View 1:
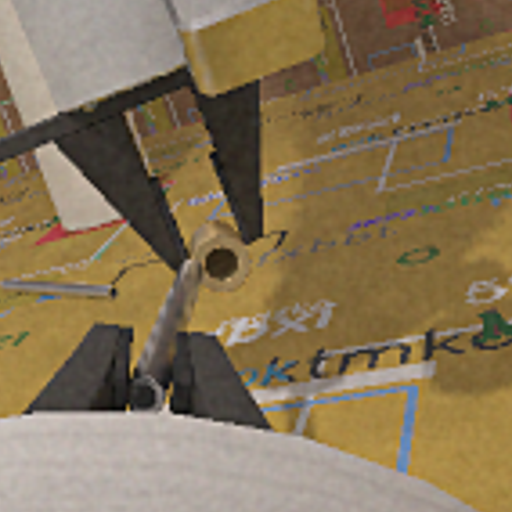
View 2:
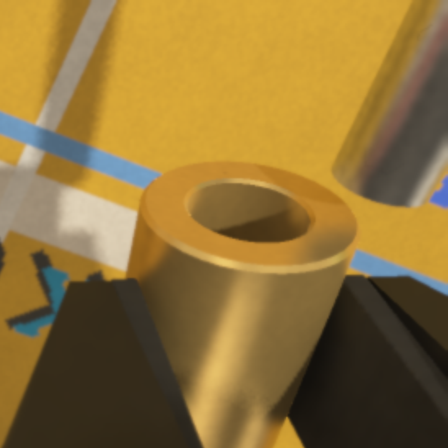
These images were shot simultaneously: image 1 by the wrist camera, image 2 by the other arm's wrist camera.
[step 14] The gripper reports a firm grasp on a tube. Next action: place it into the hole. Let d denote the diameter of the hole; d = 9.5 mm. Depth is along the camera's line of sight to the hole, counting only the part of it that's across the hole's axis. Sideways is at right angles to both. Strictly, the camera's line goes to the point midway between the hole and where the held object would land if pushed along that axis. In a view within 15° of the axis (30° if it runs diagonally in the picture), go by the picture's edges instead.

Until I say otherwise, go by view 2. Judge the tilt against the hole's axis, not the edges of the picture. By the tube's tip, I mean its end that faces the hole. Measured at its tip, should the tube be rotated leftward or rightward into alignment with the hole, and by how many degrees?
Rightward, 6°
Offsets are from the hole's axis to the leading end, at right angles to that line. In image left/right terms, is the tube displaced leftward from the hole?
No
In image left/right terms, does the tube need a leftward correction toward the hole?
Yes
